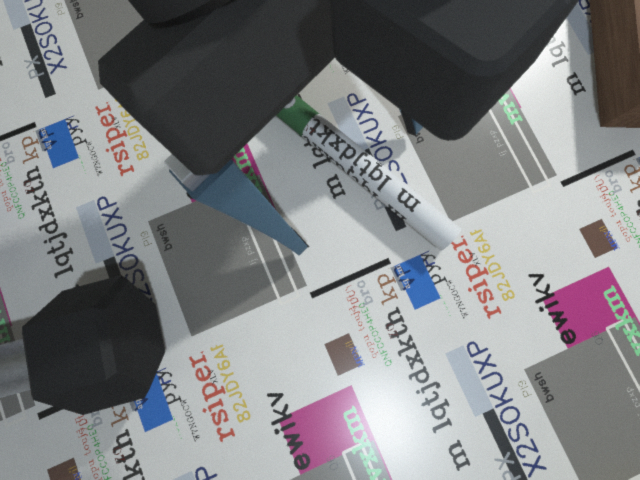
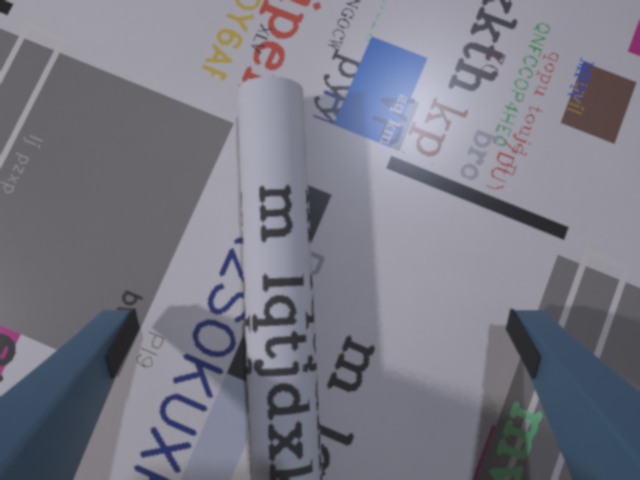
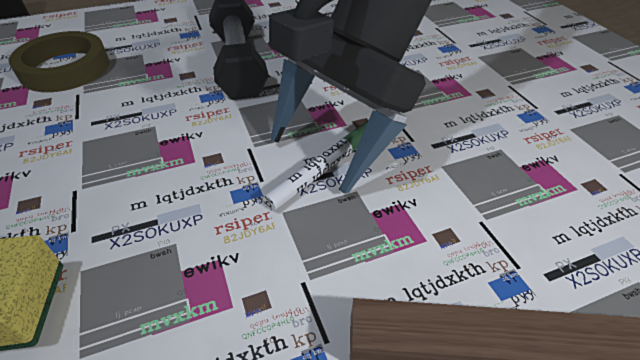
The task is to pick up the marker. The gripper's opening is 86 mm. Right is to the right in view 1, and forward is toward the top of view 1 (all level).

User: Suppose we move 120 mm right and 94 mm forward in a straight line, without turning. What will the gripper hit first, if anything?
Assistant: The marker
